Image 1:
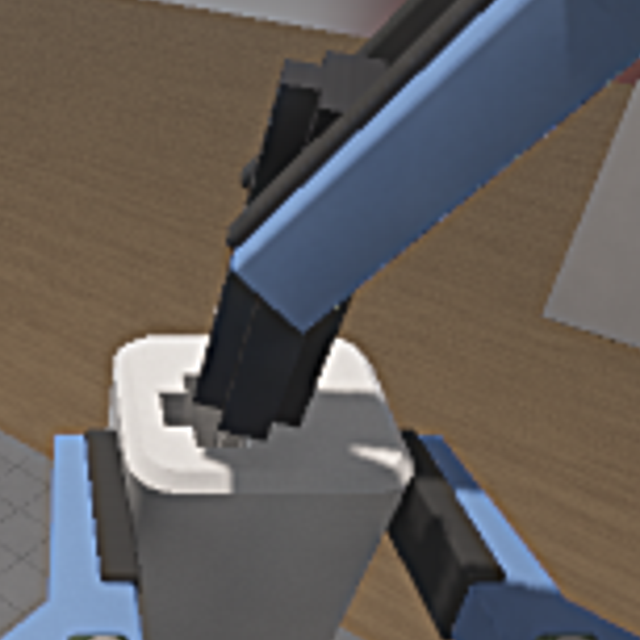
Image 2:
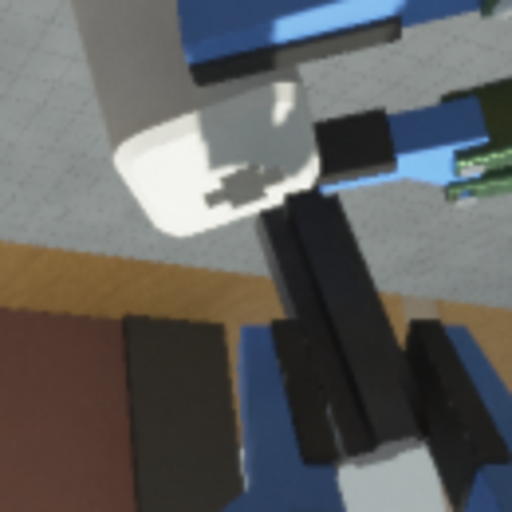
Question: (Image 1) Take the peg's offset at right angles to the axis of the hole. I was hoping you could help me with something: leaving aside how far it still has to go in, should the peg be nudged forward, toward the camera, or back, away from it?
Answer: back
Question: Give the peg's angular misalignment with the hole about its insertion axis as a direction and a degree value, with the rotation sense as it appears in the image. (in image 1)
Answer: clockwise 17 deg
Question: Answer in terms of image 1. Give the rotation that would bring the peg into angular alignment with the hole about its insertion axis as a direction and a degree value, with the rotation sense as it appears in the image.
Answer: anticlockwise 17 deg
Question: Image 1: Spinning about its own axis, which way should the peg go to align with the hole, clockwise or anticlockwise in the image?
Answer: It should go anticlockwise.
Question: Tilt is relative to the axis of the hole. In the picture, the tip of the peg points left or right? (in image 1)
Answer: left
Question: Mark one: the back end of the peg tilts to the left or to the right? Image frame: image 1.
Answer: right
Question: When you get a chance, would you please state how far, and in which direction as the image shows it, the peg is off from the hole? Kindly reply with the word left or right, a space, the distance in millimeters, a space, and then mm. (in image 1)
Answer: right 4 mm
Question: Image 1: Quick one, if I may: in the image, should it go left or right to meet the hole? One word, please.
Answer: left
